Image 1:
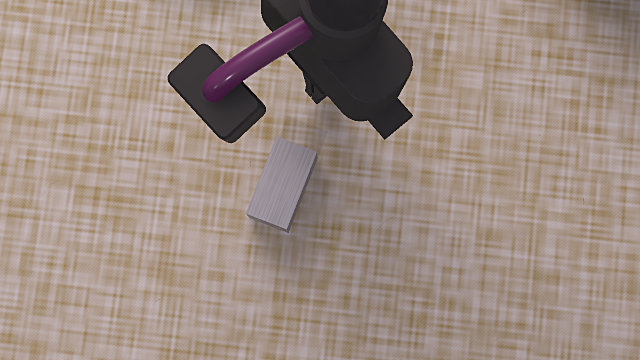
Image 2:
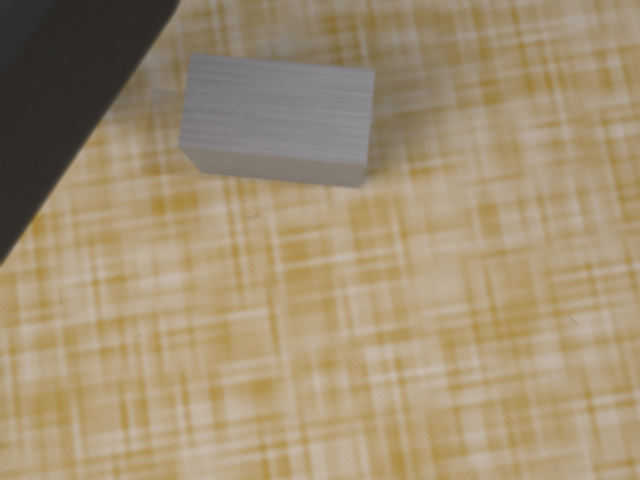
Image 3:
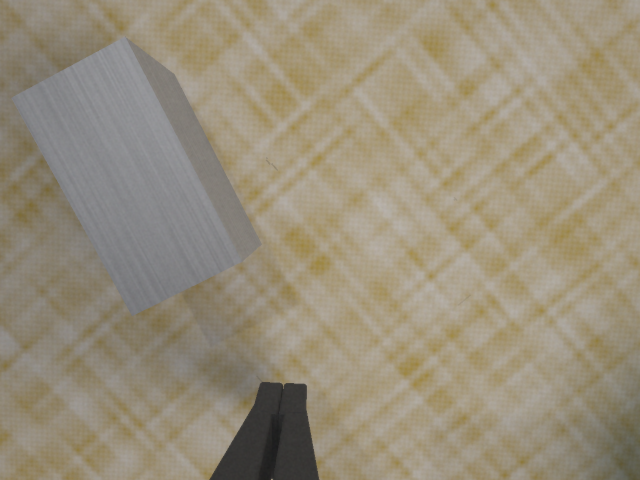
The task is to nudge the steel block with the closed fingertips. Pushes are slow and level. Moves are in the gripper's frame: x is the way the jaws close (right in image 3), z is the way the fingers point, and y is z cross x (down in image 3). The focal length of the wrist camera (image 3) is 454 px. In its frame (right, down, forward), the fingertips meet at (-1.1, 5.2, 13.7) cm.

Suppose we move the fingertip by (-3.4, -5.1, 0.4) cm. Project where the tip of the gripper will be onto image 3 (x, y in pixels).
(169, 242)

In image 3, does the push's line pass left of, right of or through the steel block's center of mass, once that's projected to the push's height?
Left of it

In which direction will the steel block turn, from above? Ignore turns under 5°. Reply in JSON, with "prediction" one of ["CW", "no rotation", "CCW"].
{"prediction": "CW"}
